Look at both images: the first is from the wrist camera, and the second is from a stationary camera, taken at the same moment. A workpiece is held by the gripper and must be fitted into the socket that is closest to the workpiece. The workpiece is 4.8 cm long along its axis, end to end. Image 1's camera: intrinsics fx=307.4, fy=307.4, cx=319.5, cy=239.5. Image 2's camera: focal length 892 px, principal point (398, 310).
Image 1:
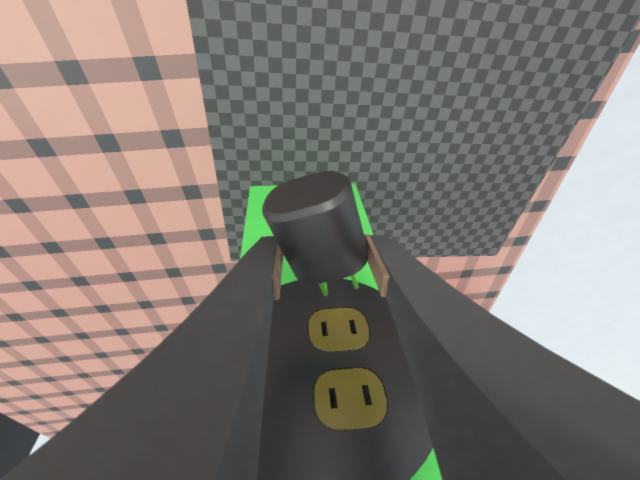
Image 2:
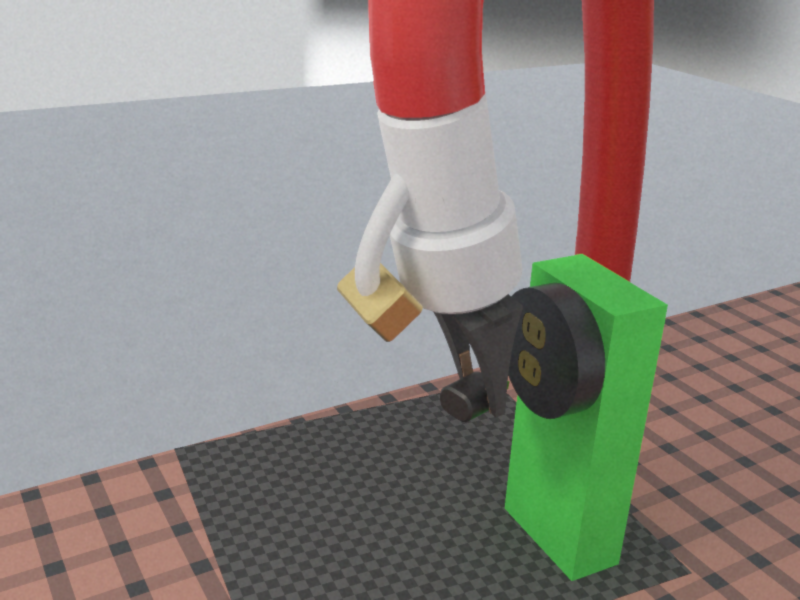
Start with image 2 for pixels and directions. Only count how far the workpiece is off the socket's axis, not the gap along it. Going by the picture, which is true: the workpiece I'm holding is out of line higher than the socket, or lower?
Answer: lower
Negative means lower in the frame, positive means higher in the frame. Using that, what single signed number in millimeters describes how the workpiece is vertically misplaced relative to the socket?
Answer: -3.8 mm
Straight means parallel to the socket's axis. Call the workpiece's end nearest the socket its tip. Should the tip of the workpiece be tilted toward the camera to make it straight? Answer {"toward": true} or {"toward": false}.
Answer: {"toward": true}
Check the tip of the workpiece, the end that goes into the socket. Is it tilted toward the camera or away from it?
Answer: Away from it
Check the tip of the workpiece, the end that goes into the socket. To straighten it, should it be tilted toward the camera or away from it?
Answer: Toward the camera
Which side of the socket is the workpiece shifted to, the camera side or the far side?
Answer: The far side, 2.7 mm.
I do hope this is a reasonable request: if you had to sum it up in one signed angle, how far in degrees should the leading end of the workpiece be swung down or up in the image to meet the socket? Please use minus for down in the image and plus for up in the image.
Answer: -10.0°
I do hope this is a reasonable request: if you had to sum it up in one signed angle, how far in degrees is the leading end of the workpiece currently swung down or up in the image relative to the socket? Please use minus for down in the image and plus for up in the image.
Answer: +10.0°
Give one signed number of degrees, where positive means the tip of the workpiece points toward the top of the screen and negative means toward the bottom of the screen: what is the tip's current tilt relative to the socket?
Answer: 10.0
